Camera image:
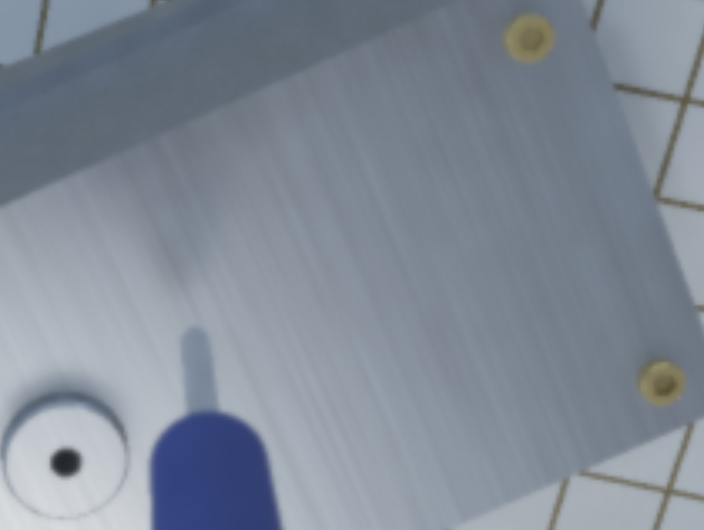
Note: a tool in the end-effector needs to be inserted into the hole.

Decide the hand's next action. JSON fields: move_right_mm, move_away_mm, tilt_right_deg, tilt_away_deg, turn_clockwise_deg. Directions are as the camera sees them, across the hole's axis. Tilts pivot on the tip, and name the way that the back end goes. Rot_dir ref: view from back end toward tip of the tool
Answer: {"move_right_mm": -13.8, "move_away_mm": 10.1, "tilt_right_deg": 5, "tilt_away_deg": 3, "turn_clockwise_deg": 0}
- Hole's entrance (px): (66, 462)
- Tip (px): (193, 327)
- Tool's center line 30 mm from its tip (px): (209, 473)
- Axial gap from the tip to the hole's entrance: 1.5 mm
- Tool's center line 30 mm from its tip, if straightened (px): (255, 487)
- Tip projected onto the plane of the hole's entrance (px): (190, 320)
